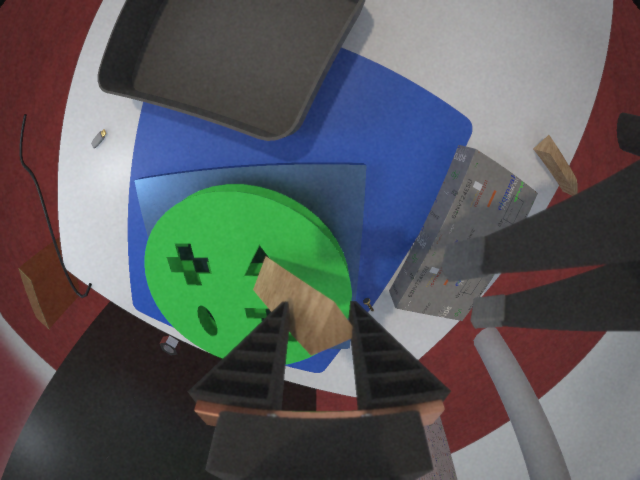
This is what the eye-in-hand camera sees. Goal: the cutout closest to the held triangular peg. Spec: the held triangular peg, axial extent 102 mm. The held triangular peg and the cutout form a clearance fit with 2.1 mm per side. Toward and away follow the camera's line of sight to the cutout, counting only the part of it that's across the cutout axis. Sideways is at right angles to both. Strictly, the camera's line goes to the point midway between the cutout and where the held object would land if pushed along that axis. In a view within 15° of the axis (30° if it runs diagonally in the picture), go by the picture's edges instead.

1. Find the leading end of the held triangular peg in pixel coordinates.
[268, 276]
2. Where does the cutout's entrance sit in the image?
[262, 266]
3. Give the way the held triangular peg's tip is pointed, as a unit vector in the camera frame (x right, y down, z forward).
[-0.51, -0.18, 0.84]
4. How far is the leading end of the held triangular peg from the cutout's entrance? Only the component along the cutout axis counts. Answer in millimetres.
13.2 mm
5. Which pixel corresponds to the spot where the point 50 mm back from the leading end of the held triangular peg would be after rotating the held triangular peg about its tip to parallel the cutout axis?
[256, 316]
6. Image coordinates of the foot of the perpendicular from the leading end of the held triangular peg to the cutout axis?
[259, 275]
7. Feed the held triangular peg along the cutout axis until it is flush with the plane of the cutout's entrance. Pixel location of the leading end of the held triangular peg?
[271, 267]
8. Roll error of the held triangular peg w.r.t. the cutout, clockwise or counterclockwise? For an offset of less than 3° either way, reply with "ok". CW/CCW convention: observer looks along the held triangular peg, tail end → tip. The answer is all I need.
ok
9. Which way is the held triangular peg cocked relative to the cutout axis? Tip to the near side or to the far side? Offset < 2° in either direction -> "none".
Far side
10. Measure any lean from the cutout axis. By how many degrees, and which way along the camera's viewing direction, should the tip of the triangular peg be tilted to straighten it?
26° toward the camera
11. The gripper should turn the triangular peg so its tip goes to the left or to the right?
So the tip goes to the right.
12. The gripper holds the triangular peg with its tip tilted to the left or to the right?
The tip is tilted to the left.
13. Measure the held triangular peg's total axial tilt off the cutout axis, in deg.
34°
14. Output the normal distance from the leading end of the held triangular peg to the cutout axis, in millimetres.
8.1 mm
